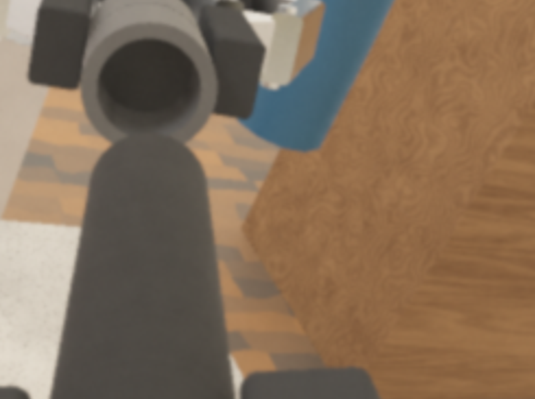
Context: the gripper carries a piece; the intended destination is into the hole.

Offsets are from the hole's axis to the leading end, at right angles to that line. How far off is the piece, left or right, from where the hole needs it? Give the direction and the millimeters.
2 mm left
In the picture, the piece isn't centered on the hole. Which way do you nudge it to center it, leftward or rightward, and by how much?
Rightward, 2 mm
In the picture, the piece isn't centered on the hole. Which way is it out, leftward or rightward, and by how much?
Leftward, 2 mm
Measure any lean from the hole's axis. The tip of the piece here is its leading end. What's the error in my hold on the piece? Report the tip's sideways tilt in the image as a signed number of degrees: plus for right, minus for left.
2.4°
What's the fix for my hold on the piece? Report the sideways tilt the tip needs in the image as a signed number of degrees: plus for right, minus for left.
-2.4°
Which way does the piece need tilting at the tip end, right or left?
Left
